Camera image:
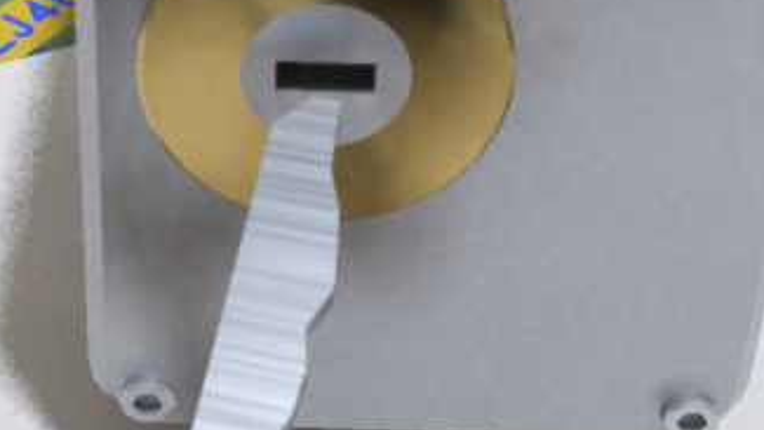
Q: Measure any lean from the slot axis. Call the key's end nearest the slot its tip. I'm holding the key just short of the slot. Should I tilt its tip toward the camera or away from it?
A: Away from the camera.

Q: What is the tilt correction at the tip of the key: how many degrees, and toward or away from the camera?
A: 15.6° away from the camera

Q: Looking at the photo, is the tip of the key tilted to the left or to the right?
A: To the right.
